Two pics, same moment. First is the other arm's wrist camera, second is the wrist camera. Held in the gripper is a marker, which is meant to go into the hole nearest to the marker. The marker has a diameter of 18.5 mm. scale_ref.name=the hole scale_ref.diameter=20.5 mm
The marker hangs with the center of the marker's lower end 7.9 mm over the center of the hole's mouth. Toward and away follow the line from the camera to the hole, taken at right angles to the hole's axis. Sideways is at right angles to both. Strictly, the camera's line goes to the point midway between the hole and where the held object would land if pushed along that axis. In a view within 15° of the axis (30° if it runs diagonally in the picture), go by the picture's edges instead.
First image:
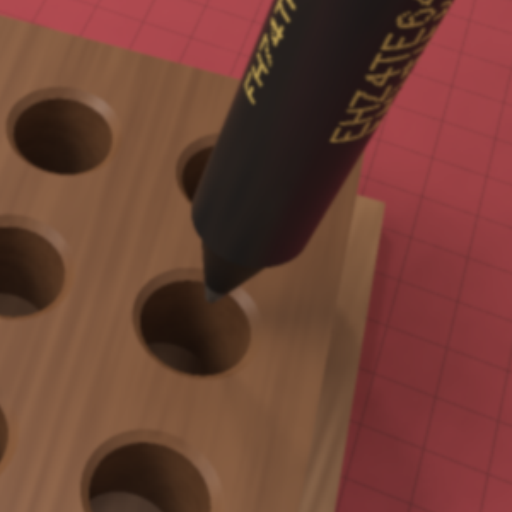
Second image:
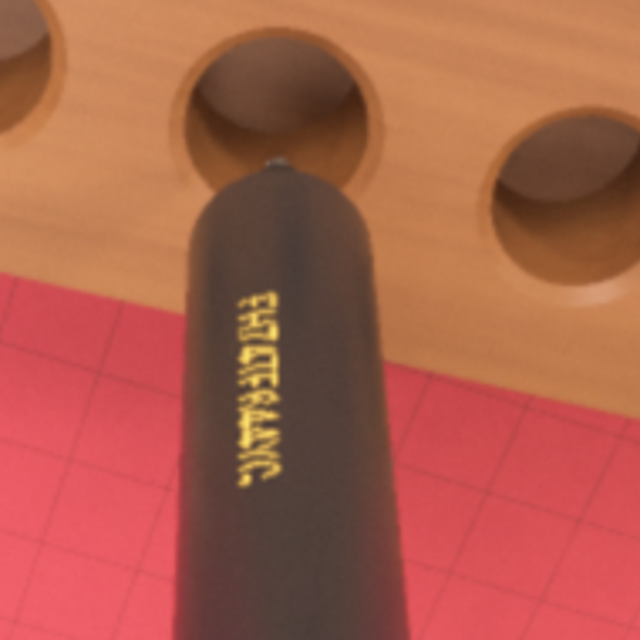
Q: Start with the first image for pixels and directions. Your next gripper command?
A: It's lined up and straight, so push it straight in.
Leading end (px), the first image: [211, 298]
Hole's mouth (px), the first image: [197, 322]
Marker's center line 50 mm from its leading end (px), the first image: [315, 87]
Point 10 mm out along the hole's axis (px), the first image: [212, 292]
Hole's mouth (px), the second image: [276, 134]
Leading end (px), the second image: [277, 166]
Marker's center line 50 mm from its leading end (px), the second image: [283, 386]
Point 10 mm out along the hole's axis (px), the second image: [277, 171]
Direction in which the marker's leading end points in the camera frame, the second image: [-0.02, -0.61, 0.79]
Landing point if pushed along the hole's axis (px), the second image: [277, 137]
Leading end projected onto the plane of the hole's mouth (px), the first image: [199, 322]
